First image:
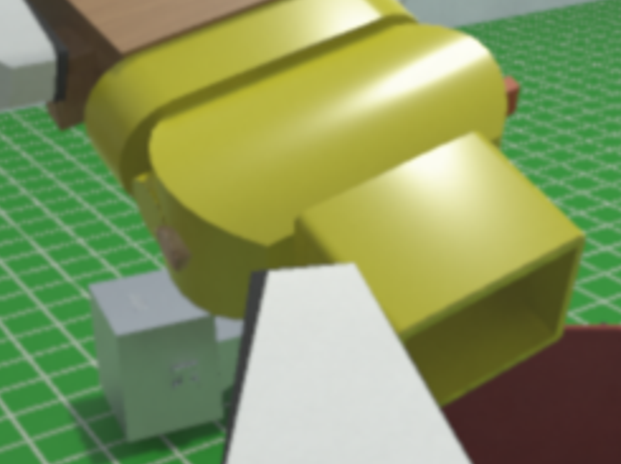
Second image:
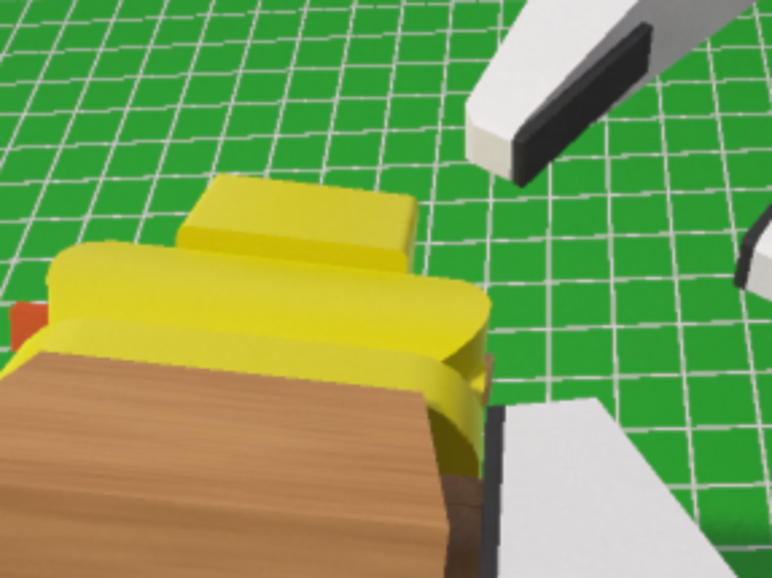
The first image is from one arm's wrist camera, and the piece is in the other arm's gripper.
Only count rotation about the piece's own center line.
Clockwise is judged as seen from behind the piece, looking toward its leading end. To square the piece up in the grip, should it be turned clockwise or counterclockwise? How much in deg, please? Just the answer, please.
counterclockwise, 13°

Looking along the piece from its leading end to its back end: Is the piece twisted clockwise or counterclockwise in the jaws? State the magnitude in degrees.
counterclockwise, 13°

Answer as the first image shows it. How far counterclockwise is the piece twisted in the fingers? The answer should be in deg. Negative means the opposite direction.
13

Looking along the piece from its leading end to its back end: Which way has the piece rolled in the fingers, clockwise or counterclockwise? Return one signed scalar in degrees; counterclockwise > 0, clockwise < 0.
13
